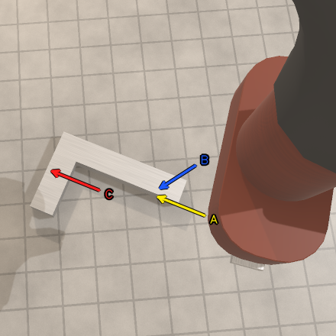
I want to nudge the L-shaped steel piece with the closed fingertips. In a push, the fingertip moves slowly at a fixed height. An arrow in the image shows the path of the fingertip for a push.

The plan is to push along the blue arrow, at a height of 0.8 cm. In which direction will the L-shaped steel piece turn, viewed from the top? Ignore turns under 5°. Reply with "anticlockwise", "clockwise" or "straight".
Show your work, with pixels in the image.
The push goes from (195, 165) to (160, 187).
In the image, it goes mostly left.
The center of mass is at (99, 173).
The push's line passes below the center of mass.
Pushing left, below the center of mass, turns it clockwise.
Answer: clockwise
